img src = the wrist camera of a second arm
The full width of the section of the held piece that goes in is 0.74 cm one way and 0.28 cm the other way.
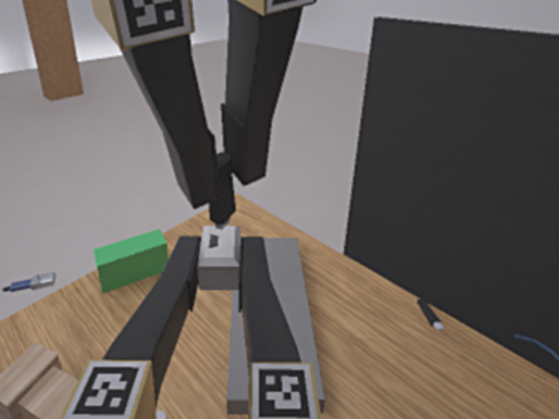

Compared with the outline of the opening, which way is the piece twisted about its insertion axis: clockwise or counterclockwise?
It's twisted clockwise.
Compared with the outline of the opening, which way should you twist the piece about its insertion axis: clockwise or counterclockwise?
Twist it counterclockwise.
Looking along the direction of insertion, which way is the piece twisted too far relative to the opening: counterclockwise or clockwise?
clockwise
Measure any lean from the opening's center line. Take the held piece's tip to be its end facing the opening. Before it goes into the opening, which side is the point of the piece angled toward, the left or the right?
It's angled toward the right.
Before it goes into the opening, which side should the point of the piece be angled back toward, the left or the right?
It should be angled back toward the left.
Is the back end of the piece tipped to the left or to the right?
left
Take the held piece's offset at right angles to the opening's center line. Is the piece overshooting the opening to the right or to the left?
right
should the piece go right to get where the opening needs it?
no
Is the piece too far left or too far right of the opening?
right
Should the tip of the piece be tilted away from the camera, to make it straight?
No
